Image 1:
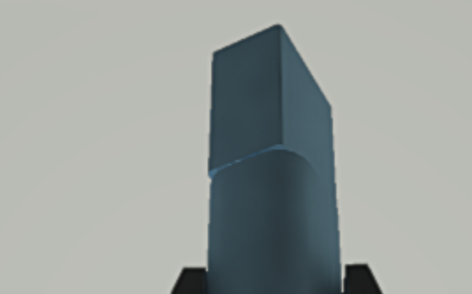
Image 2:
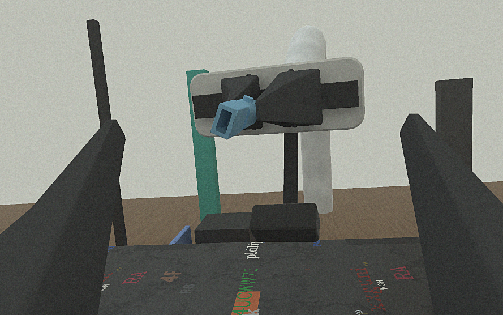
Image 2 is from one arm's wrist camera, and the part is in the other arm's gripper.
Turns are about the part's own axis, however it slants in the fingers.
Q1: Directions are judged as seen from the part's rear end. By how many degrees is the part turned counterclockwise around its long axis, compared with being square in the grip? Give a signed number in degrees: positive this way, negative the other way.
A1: 26
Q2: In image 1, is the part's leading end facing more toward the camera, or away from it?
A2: Away
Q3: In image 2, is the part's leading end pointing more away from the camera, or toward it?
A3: Toward
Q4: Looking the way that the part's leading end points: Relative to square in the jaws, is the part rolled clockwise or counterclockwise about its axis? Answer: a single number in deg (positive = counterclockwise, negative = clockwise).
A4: 26
